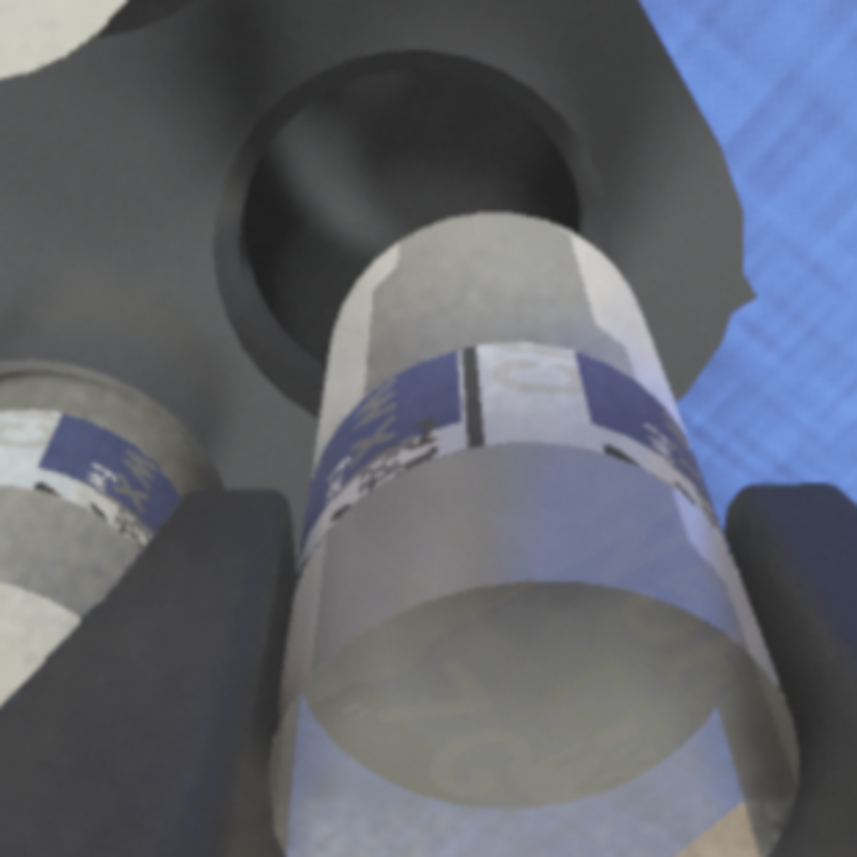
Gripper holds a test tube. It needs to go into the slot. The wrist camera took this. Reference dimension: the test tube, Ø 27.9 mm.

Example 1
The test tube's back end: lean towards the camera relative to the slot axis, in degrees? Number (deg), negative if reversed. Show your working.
If it were straight, the test tube would be seen about 25° from end-on
It's seen about 24° from end-on
Its back end leans 25 - 24 = 1° nearer to the camera, so its tip points further from the camera
So: 1

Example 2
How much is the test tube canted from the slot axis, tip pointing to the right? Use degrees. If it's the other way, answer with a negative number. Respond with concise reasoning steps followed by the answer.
Tip at (488, 369)
50 mm back along its center line: (525, 745)
If it were straight, that would be at (539, 756)
The difference has a component of 13.3 px to the left
At about 17.91 px/mm, that's 13.3 / 17.91 = 0.7 mm
Its back end leans asin(0.7 / 50) = 1° that way, so its tip points to the right
So: 1

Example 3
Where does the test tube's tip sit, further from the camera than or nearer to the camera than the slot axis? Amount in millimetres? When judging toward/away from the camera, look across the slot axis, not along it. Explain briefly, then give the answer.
Tip at (488, 369), slot at (413, 265)
Gap along the axis ≈ 6.9 mm
Pushed straight in, it lands at (483, 336)
Its miss has a component of 78.1 px further from the camera
Scale that way ≈ 10.55 px/mm
Offset = 78.1 / 10.55 = 7.4 mm
So: 7.4 mm further
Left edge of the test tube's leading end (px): (347, 381)
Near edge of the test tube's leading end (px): (478, 227)
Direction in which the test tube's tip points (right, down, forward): [0.00, -0.60, 0.80]
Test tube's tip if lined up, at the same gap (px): (414, 295)
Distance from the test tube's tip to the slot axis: 9.4 mm
